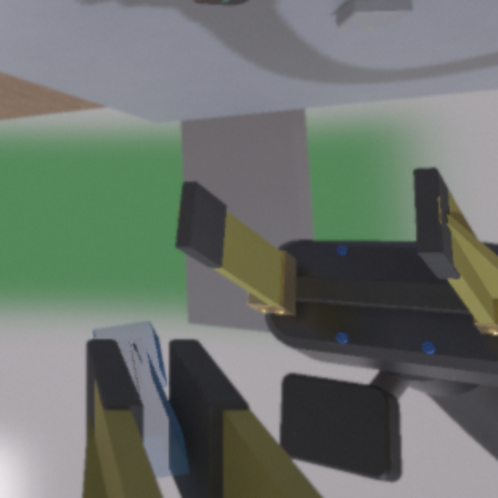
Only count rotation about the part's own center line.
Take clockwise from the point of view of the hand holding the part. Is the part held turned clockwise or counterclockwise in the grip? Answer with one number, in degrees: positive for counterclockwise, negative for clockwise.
10

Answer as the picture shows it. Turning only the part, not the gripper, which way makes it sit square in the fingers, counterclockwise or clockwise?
clockwise

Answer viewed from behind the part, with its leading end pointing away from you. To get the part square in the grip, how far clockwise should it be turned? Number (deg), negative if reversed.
10

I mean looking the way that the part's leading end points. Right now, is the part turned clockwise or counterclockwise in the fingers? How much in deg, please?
10° counterclockwise
